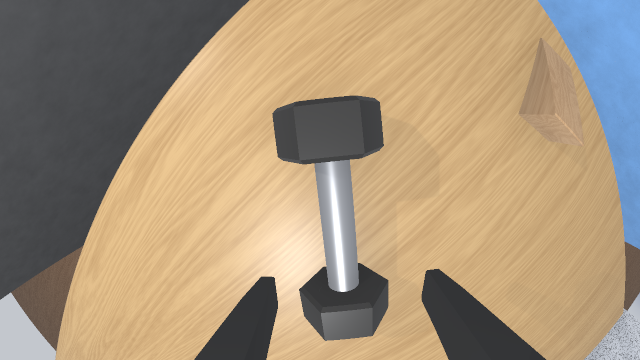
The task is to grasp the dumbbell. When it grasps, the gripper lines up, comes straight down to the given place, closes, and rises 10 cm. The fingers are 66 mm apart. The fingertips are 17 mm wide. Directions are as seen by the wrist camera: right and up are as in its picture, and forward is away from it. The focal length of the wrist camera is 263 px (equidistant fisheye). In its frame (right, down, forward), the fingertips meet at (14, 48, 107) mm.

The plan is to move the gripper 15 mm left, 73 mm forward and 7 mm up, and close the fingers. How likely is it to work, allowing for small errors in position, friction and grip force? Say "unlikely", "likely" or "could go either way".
unlikely

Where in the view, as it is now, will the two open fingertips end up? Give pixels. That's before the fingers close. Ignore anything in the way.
(271, 238) and (365, 237)

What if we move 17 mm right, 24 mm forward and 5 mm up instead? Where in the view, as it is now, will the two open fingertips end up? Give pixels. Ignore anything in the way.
(314, 265) and (435, 257)

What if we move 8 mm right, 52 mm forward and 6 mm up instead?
(302, 248) and (406, 243)

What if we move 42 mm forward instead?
(287, 262) and (398, 258)
